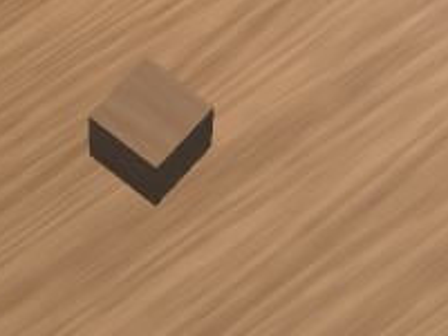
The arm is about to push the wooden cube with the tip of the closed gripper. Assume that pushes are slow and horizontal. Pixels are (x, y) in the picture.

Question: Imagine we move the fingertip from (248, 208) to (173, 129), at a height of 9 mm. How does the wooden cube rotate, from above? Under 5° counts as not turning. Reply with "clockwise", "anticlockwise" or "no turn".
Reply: anticlockwise
